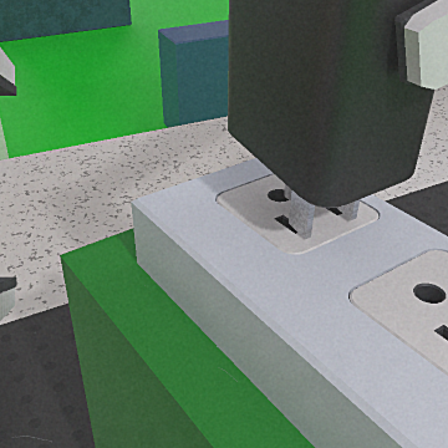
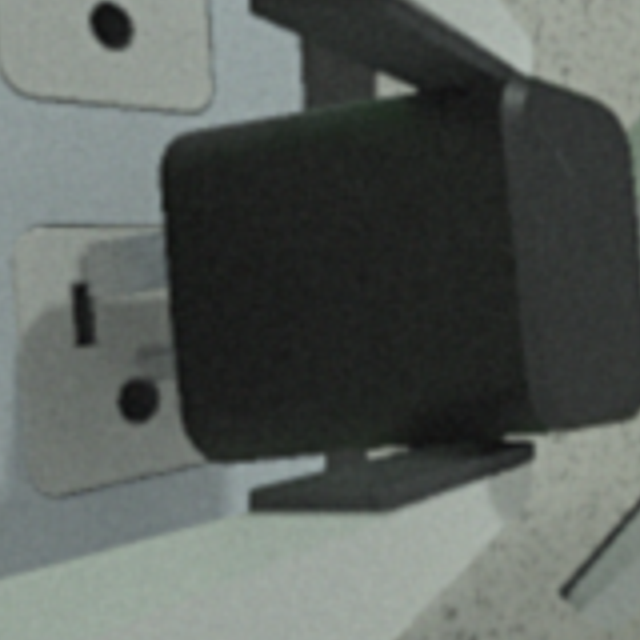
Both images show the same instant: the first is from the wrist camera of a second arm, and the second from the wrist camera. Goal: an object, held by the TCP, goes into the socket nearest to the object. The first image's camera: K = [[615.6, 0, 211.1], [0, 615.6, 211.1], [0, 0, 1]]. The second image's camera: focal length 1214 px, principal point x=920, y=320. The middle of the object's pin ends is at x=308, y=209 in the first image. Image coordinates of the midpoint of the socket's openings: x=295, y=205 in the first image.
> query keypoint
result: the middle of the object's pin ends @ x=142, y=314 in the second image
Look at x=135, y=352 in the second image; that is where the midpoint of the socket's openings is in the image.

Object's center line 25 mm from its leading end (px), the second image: x=318, y=291

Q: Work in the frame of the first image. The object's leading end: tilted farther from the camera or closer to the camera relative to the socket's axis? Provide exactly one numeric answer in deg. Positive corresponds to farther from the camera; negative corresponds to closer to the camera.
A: 7

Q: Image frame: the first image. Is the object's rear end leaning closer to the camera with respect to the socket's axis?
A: Yes

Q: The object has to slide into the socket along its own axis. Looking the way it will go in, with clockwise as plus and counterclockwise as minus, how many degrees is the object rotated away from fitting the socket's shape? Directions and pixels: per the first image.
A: +5°
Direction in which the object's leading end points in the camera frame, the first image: [0.01, 0.77, 0.63]
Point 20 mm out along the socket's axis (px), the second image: x=269, y=354
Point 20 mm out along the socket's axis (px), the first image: x=300, y=128

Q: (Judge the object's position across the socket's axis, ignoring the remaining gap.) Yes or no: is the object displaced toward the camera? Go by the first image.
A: Yes

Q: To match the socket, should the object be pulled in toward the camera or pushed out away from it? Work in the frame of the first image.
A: Pushed out
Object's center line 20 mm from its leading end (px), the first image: x=317, y=135
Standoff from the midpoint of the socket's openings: 1.3 mm

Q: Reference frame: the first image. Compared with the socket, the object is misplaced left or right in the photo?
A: Right
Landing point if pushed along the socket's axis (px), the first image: x=308, y=214

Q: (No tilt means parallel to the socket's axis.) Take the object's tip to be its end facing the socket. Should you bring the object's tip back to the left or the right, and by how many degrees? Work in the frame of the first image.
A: The right, 2°
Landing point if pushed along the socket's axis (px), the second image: x=133, y=314
